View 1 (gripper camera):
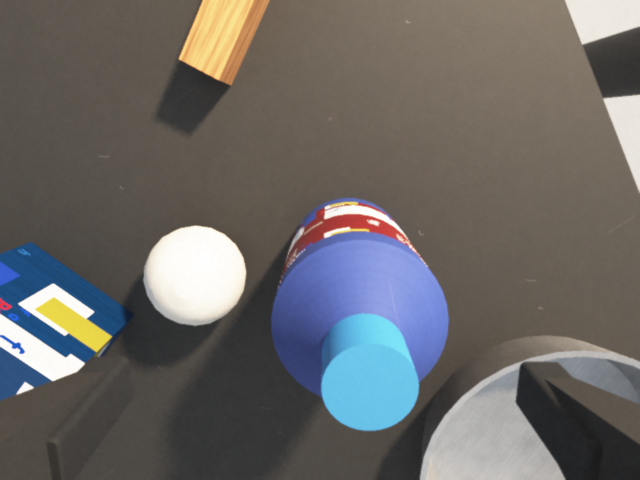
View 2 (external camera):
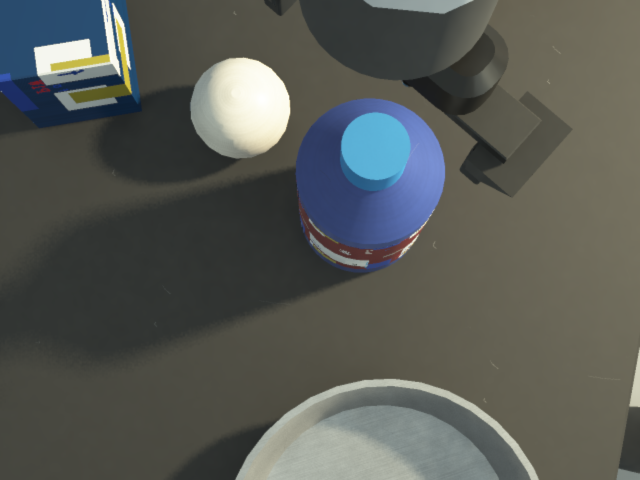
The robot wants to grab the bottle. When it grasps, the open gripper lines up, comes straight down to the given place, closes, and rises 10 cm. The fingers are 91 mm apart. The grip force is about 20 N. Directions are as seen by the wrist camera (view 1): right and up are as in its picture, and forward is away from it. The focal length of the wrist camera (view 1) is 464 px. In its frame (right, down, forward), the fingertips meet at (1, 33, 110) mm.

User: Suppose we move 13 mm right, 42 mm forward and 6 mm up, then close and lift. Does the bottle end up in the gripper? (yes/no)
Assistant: yes
